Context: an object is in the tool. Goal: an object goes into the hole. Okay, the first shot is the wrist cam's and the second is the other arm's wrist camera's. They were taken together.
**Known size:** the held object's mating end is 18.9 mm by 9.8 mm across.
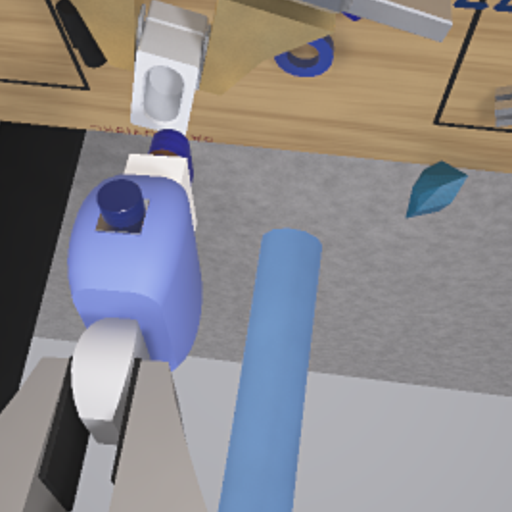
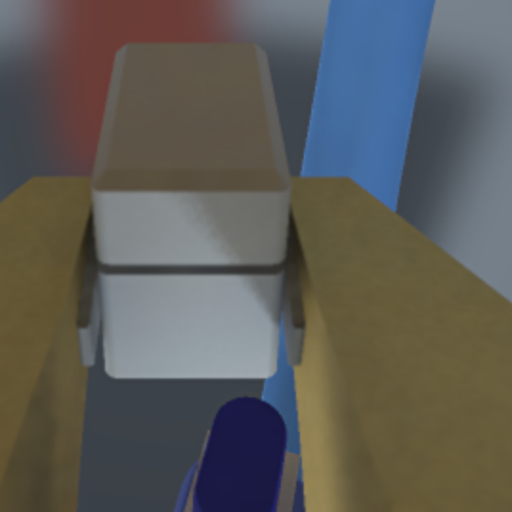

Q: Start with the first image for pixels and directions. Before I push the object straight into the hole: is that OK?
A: No. Tilt the object's back end 2° right, pivoting on its tip. Turn it 16° clockwise, as seen from its back end. Move the object 0.0063 m left and 0.0046 m away from the camera. Then slide it straight in.

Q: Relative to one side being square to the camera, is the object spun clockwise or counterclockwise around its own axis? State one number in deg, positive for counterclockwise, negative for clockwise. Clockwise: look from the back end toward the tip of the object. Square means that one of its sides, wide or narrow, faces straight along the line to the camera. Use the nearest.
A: 18

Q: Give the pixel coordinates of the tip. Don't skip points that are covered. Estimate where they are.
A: (174, 156)

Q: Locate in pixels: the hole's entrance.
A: (162, 97)

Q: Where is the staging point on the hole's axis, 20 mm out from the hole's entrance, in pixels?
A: (151, 147)

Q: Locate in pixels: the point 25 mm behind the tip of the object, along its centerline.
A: (155, 228)

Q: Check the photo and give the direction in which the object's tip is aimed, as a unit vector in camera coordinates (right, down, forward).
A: [0.10, -0.86, 0.51]

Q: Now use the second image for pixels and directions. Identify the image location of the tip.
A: (242, 457)

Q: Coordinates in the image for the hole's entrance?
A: (191, 279)

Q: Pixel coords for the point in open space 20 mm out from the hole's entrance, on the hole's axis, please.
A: (191, 397)

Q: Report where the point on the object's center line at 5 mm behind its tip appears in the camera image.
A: (240, 483)

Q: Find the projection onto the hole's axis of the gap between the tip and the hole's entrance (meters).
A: 0.0253 m

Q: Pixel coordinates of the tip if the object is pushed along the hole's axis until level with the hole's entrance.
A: (250, 309)

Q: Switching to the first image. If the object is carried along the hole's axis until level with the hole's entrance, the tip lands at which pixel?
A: (186, 90)

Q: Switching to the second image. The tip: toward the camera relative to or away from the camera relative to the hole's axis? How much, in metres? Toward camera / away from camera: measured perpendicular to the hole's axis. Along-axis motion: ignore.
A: Toward, 0.0041 m

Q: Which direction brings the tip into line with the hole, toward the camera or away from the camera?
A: Away
